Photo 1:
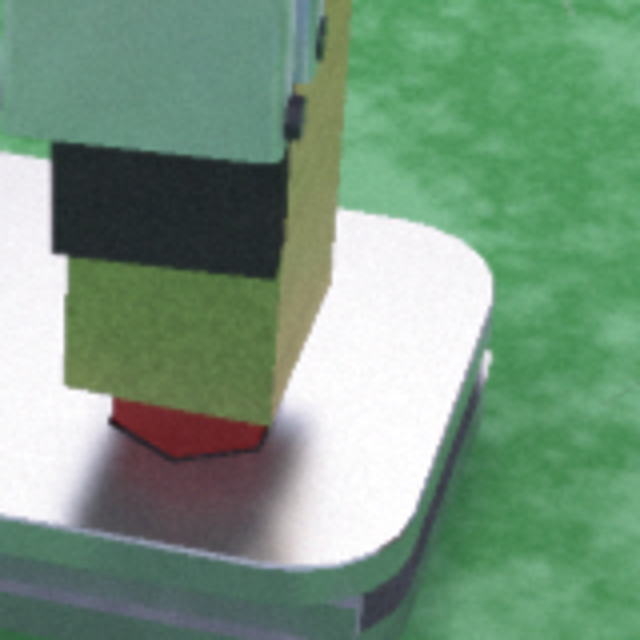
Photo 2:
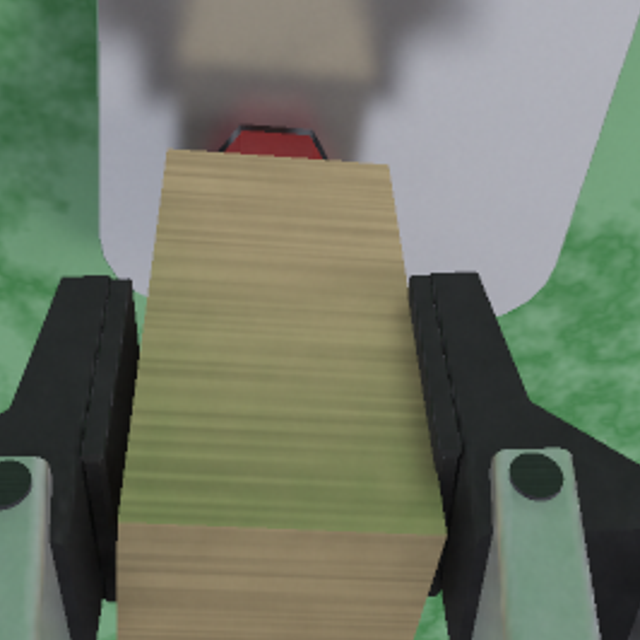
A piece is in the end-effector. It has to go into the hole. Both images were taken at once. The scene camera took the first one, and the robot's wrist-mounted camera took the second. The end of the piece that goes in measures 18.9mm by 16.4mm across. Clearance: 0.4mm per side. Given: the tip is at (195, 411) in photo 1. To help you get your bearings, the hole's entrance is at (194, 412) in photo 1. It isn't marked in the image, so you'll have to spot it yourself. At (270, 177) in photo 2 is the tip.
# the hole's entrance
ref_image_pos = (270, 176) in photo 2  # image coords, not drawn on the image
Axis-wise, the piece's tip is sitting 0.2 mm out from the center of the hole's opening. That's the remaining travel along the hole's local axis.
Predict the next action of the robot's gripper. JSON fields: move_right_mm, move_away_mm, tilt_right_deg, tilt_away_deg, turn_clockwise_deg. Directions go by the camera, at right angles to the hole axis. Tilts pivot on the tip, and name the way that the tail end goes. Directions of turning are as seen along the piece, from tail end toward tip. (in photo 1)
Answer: {"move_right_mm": -0.1, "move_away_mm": 0.1, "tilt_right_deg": 0, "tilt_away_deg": 0, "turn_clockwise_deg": 0}

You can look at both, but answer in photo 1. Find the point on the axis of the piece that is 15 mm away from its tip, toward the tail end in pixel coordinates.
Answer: (201, 298)

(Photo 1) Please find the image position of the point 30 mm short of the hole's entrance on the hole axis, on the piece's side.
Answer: (204, 182)

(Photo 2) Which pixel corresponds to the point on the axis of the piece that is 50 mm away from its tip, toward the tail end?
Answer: (271, 479)

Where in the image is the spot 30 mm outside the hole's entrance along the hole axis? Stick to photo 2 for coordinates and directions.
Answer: (271, 331)

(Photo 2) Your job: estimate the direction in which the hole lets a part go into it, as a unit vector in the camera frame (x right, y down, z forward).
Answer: [-0.03, -0.58, 0.81]

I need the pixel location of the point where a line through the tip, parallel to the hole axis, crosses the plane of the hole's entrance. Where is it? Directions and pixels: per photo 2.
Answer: (270, 176)

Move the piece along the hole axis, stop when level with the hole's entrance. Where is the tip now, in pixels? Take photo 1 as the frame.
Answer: (195, 412)
